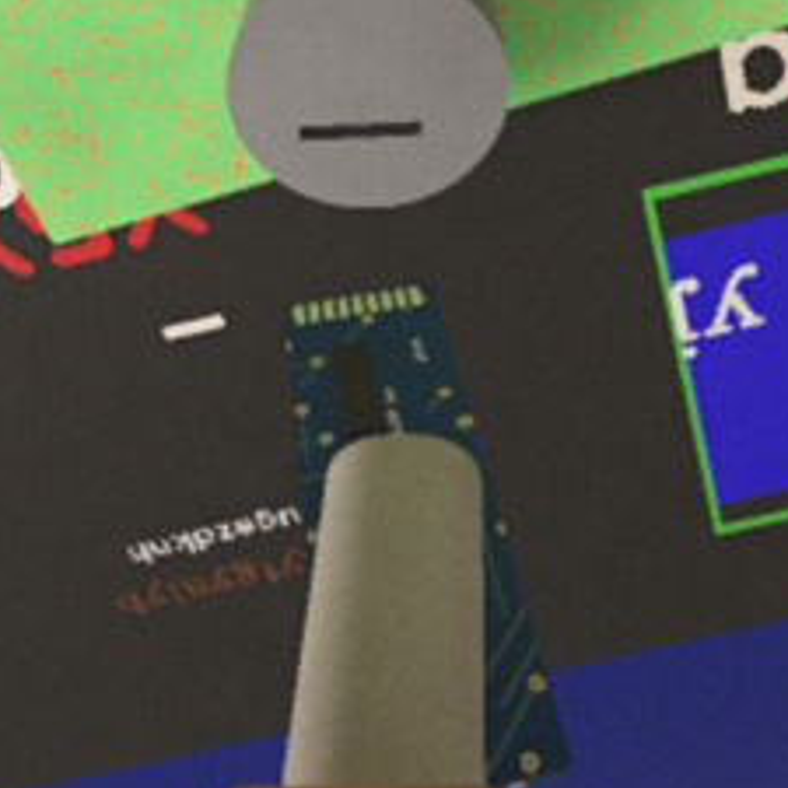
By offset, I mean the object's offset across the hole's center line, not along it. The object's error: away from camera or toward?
Toward the camera.
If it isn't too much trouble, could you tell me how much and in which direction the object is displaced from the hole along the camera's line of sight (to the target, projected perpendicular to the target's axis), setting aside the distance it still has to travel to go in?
3.0 mm toward the camera
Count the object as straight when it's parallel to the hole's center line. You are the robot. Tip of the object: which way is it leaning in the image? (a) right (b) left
b
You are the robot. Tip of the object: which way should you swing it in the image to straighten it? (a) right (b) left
a
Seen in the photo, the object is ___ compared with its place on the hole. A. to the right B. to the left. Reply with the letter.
A
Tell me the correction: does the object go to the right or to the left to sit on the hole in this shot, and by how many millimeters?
To the left, 1.0 millimeters
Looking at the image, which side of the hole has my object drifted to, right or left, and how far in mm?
Right, 1.0 mm
